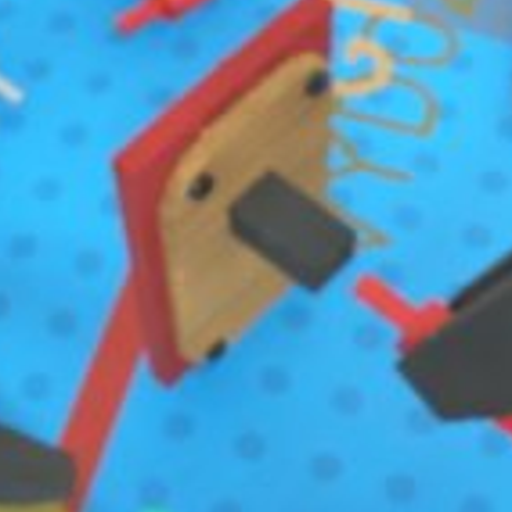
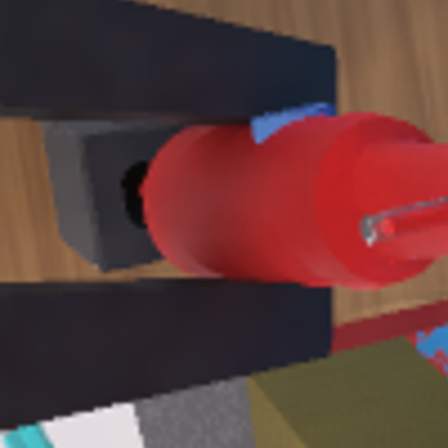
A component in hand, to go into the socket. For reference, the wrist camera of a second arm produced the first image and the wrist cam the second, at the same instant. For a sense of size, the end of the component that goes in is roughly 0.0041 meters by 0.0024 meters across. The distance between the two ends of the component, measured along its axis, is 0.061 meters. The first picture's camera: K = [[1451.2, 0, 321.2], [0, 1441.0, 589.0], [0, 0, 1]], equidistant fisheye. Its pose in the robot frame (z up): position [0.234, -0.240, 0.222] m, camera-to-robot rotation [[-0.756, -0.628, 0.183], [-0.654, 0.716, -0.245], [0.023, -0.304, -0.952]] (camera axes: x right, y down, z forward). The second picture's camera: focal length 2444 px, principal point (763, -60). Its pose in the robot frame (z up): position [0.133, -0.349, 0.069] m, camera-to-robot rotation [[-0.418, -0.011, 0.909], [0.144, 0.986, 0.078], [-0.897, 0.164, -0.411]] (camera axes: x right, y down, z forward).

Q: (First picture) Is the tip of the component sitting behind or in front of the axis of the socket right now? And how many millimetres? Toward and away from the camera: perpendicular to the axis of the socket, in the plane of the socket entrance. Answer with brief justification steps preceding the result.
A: The first picture: leading end at (358, 282), socket at (336, 264)
The second picture: leading end at (161, 201), socket at (146, 195)
Let g be the gap along the axis, d the offset away from the first picture's camera, and s the offset downward in the first picture
s ≈ 0.1 mm
In the first picture it looks 4.1 mm out along the axis: 0.95 g + 0.31 d = 4.1
In the second picture it looks -0.1 mm across the axis (down is positive): -0.91 d + 0.41 s = -0.1
Solving: g = 4.3 mm, d = 0.2 mm
Answer: 0.2 mm behind

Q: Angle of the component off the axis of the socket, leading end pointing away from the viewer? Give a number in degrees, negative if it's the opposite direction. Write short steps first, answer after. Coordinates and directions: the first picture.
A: If it were straight, the component would be seen about 73° from end-on
It's seen about 83° from end-on
Its back end leans 83 - 73 = 10° away from the viewer, so its leading end points toward the viewer
Answer: -10
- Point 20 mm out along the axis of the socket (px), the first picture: (444, 346)
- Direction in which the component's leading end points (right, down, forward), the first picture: [-0.79, -0.61, 0.02]
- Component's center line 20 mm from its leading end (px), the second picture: (273, 200)
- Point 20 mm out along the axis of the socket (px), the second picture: (209, 230)
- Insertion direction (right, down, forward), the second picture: [-0.42, -0.01, 0.91]
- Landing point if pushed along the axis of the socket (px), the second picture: (148, 194)
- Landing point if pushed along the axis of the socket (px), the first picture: (336, 265)

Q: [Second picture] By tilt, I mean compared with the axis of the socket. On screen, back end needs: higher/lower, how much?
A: Lower, 6°

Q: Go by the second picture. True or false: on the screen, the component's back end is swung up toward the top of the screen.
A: True
